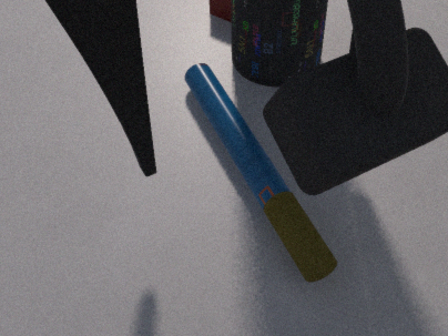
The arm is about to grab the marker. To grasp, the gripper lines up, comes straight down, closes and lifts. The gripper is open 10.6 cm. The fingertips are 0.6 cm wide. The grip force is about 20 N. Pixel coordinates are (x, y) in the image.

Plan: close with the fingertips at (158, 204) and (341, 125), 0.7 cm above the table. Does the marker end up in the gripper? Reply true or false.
true
